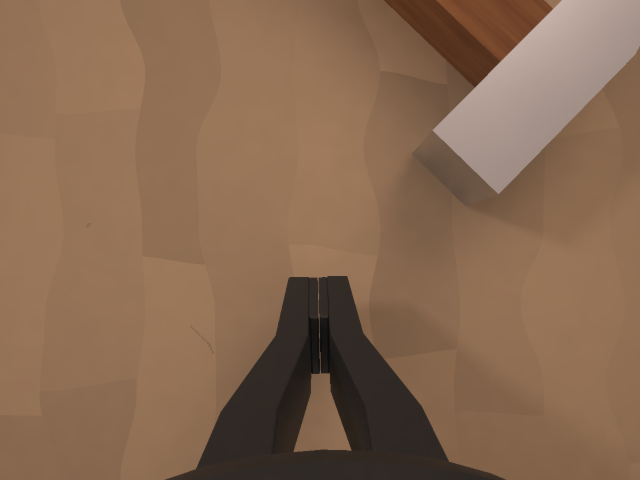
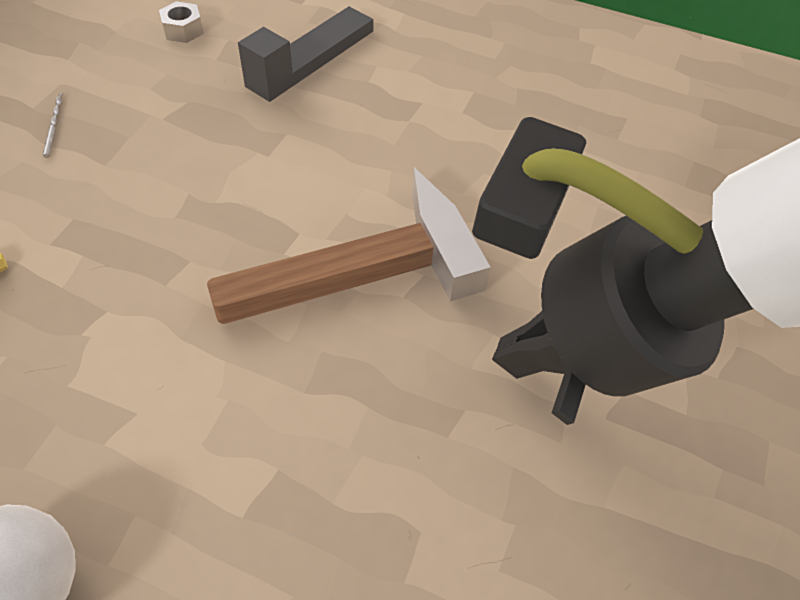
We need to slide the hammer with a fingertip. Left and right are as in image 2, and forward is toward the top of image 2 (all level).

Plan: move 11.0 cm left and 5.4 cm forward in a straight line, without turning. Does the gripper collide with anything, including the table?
Yes.
